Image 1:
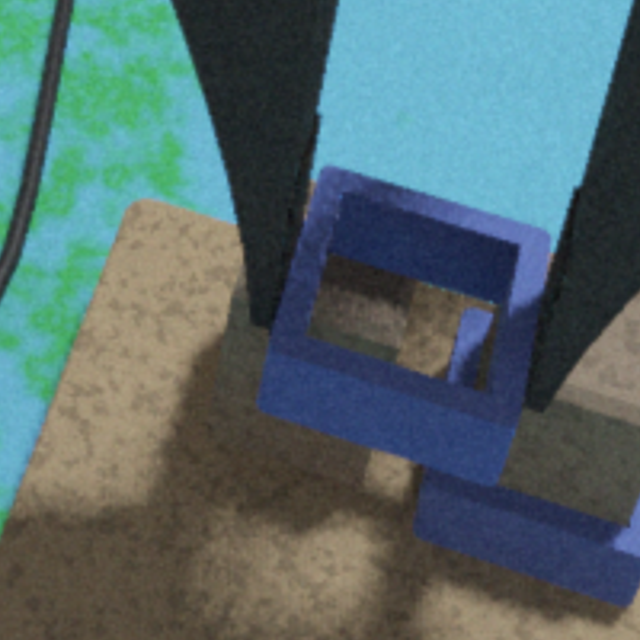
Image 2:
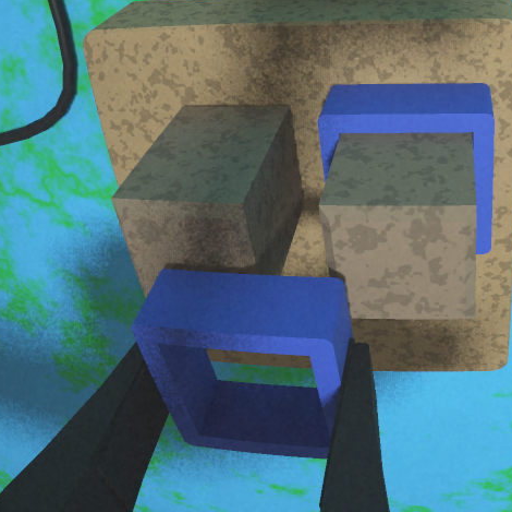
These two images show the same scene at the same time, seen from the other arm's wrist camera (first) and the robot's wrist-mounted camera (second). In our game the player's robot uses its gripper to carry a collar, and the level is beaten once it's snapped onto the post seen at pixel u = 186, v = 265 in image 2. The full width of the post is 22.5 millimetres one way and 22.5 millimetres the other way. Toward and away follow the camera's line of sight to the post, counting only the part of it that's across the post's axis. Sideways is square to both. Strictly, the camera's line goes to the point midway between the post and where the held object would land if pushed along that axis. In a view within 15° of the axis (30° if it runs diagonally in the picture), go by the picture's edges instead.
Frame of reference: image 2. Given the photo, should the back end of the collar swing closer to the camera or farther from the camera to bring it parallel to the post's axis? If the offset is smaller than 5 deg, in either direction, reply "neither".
neither
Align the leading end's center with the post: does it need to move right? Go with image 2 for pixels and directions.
no
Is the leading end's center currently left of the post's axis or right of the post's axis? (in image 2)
right
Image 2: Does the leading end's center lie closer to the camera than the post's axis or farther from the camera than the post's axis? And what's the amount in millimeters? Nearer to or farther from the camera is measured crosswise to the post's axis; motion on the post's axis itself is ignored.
7.4 mm farther
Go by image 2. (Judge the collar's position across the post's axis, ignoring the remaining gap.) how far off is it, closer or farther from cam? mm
farther, 7.4 mm
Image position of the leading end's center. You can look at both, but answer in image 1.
(397, 349)
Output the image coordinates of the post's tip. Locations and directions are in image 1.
(335, 247)
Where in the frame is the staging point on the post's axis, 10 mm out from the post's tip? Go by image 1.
(346, 199)
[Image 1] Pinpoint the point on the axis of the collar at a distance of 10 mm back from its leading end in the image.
(410, 302)
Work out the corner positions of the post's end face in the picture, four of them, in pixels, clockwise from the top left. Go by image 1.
(282, 172), (420, 213), (392, 327), (247, 282)
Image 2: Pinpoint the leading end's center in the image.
(265, 341)
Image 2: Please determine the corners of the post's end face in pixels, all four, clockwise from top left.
(118, 213), (231, 218), (255, 313), (150, 305)
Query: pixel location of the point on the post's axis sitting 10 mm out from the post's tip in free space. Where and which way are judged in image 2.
(165, 308)
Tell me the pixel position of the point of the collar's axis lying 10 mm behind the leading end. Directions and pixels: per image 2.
(251, 387)
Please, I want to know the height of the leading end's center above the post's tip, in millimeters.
1.9
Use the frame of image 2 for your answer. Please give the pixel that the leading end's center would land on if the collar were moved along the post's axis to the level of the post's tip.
(267, 333)
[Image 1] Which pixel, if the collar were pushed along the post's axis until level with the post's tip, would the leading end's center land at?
(395, 358)
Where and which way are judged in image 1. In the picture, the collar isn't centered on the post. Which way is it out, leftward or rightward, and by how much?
Rightward, 10.8 mm
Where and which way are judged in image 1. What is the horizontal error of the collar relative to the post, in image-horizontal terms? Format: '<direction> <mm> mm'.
right 10.8 mm
